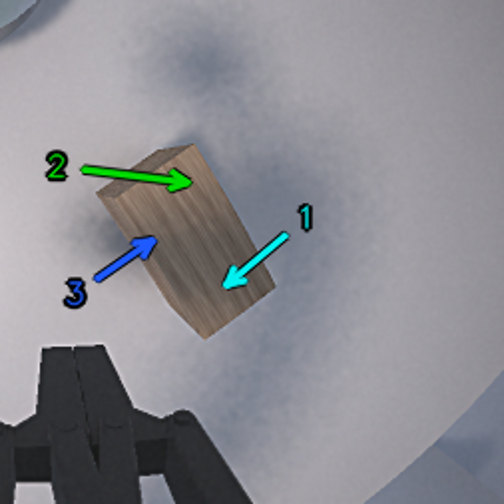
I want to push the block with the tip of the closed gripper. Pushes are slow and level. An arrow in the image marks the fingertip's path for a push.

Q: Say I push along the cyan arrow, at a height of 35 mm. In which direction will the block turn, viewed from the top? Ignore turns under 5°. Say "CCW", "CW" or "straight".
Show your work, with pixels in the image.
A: The push goes from [285, 235] to [226, 284].
In the image, it goes mostly left.
The center of mass is at [180, 235]. Projected to the push's height, it's at [184, 237].
The push's line passes below the center of mass.
Pushing left, below the center of mass, turns it clockwise.
Answer: CW
